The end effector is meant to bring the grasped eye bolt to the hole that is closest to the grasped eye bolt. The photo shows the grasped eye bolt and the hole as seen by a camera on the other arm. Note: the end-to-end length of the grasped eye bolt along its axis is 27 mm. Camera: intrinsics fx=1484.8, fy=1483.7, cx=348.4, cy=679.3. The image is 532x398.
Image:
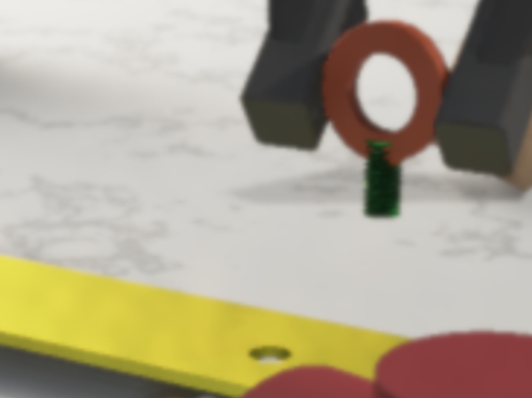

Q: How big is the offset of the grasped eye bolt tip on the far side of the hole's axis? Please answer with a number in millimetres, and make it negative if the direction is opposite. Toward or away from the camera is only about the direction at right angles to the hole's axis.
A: 15.5
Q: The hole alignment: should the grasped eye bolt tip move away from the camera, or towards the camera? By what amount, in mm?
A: towards, 15.5 mm
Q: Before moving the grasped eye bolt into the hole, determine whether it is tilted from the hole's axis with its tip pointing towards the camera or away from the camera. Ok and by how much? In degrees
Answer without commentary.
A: 0°
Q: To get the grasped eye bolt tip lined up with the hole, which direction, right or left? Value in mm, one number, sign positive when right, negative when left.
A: -16.0
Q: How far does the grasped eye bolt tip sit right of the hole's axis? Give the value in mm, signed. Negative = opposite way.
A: 16.0
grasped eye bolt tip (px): (381, 214)
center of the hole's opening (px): (270, 353)
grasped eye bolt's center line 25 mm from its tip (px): (388, 34)
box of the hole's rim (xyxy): [247, 345, 292, 362]
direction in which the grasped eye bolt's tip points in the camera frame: [-0.03, 0.84, 0.54]
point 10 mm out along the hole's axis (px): (270, 286)
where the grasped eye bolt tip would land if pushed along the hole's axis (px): (377, 320)
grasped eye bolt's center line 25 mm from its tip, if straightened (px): (388, 34)
